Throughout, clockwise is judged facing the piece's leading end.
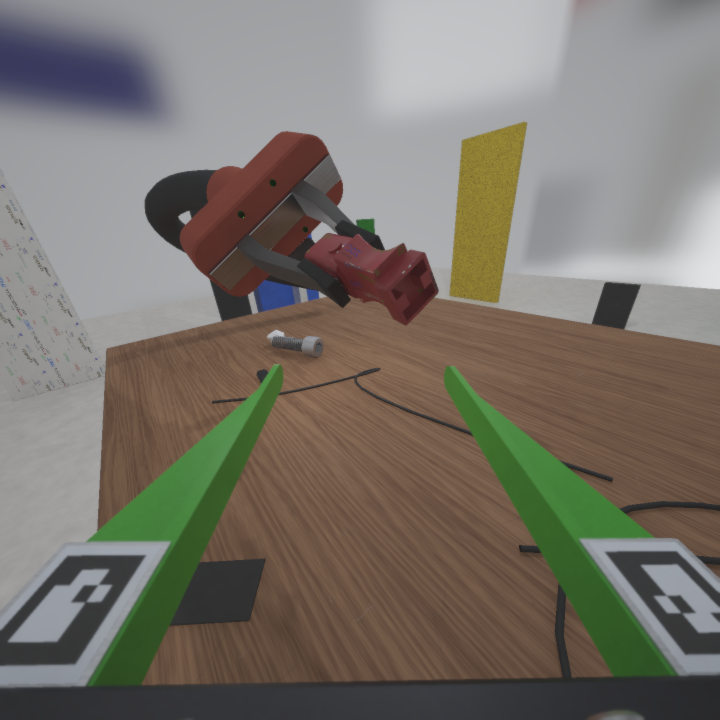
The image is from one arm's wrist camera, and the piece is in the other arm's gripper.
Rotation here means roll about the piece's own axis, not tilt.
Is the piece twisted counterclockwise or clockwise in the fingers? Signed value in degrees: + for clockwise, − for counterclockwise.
3
